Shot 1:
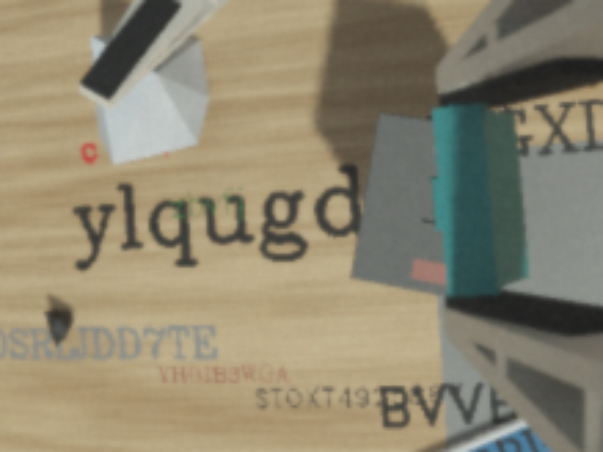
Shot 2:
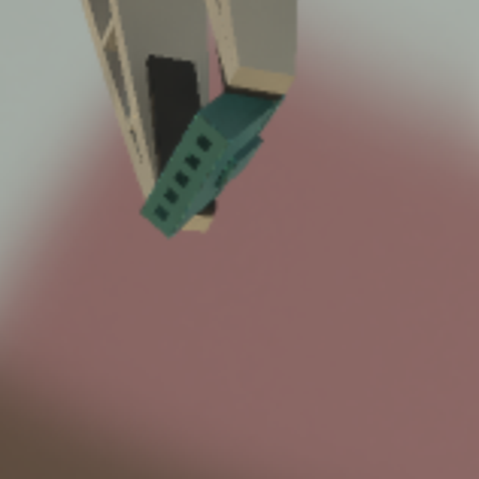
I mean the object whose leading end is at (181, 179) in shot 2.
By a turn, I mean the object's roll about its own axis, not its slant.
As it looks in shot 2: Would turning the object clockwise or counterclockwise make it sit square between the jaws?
Counterclockwise
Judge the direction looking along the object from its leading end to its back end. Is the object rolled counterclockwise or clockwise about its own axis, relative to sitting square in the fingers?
Clockwise
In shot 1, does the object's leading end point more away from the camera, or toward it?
Away
